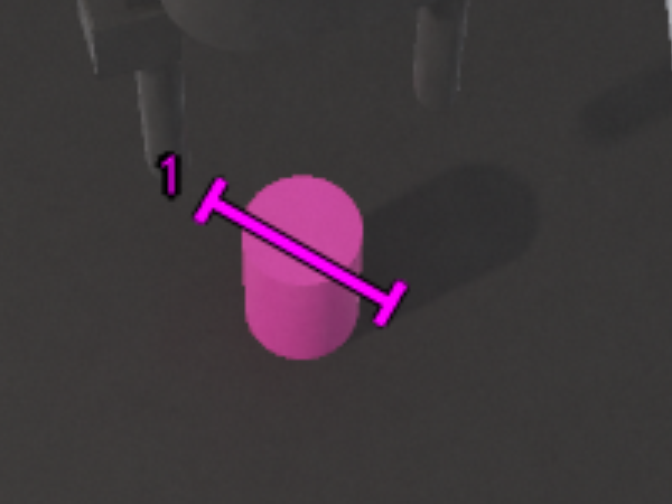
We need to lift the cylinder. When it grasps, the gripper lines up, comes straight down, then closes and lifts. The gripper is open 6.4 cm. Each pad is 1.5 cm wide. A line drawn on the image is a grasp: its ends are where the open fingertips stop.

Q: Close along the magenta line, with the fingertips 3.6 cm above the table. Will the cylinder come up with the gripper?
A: Yes
